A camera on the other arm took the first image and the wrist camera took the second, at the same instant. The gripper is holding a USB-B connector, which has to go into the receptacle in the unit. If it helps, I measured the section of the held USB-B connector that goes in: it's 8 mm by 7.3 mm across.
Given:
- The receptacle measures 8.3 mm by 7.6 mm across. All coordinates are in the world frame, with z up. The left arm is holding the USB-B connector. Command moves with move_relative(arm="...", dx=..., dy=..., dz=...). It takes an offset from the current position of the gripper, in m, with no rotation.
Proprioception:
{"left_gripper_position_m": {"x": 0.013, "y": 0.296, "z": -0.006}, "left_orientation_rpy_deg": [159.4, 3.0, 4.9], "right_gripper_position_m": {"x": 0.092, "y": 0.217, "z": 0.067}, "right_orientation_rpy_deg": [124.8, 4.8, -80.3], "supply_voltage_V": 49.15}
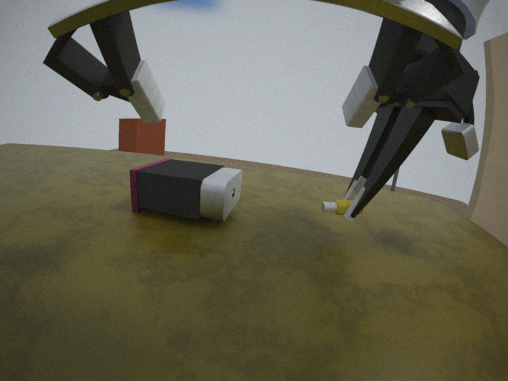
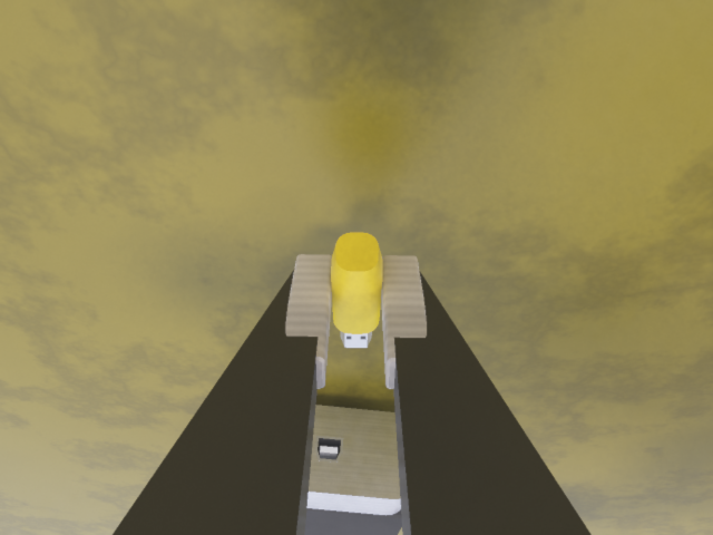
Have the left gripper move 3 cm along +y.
move_relative(arm="left", dx=0.000, dy=0.030, dz=0.000)
